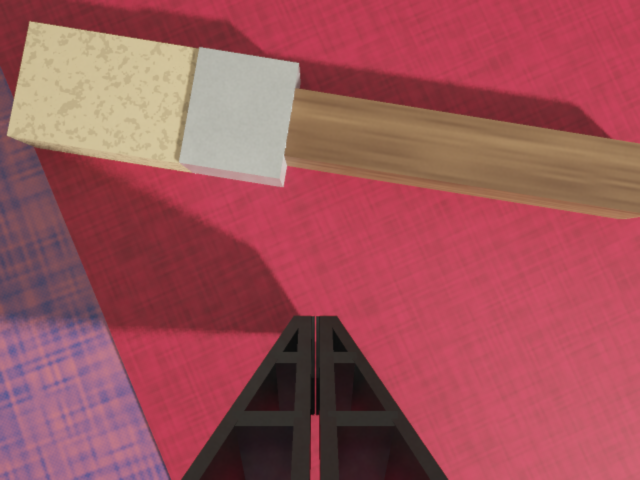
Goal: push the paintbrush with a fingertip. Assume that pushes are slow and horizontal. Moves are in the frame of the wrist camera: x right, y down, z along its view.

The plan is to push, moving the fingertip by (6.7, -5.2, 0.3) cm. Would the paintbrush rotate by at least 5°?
Yes
